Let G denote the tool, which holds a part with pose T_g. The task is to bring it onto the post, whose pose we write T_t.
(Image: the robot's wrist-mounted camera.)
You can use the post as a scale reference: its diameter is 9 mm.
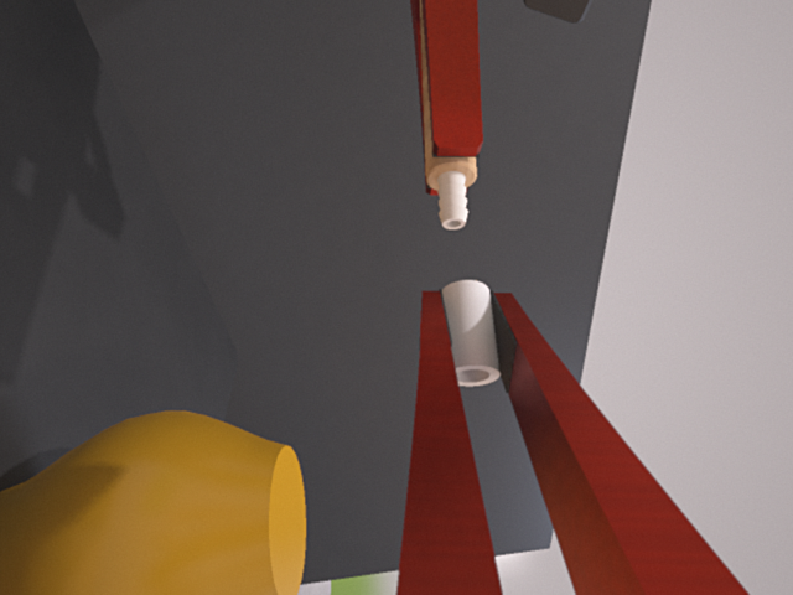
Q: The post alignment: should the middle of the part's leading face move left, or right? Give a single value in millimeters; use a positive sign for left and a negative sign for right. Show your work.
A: Leading end at (464, 293), post at (453, 224)
Gap along the axis ≈ 22.0 mm
Pushed straight on, it lands at (460, 227)
Its miss has a component of 6.5 px right
Scale that way ≈ 3.22 px/mm
Offset = 6.5 / 3.22 = 2.0 mm
Final answer: 2.0
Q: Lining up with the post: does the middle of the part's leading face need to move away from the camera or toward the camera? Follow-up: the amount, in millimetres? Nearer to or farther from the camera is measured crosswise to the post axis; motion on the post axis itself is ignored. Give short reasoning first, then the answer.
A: Leading end at (464, 293), post at (453, 224)
Gap along the axis ≈ 22.0 mm
Pushed straight on, it lands at (460, 227)
Its miss has a component of 3.8 px away from the camera
Scale that way ≈ 1.5 px/mm
Offset = 3.8 / 1.5 = 2.5 mm
Final answer: Toward, 2.5 mm
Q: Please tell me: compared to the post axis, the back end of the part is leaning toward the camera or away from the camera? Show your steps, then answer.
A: If it were straight, the part would be seen about 71° from end-on
It's seen about 58° from end-on
Its back end leans 71 - 58 = 13° toward the camera, so its leading end points away from the camera
Final answer: Toward
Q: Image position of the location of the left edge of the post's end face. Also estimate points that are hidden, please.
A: (442, 225)
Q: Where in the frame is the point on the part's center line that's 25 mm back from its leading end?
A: (471, 371)
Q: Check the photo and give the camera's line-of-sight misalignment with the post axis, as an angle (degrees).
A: 62 degrees
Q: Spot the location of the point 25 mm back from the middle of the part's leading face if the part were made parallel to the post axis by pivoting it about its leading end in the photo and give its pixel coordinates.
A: (469, 377)
